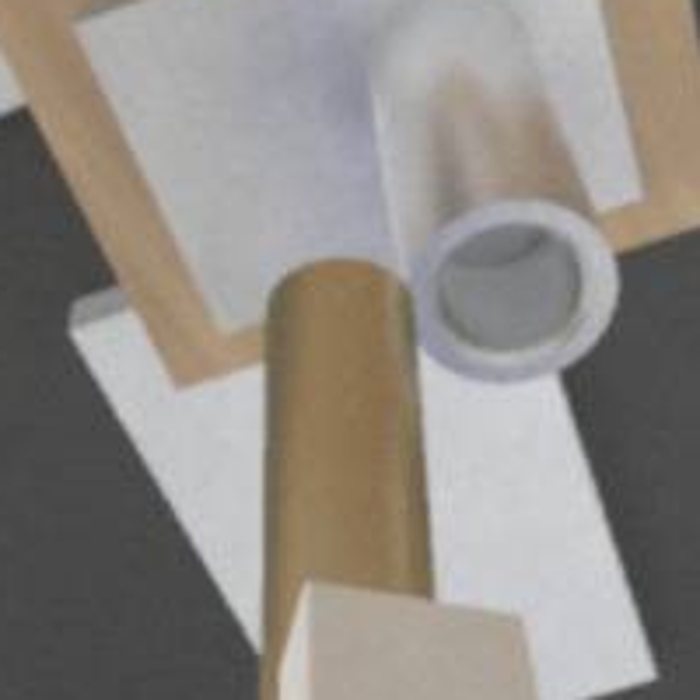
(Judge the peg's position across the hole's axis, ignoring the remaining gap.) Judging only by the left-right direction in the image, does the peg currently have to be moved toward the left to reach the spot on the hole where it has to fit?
No

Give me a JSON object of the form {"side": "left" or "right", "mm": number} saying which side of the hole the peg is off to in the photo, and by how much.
{"side": "left", "mm": 17}

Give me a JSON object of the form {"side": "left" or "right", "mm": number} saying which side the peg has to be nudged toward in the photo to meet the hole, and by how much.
{"side": "right", "mm": 17}

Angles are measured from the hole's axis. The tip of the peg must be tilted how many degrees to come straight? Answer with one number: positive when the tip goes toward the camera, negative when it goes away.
-11°

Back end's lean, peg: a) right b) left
b

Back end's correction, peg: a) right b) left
a

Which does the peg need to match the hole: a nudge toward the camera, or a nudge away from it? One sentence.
It needs a nudge away from the camera.
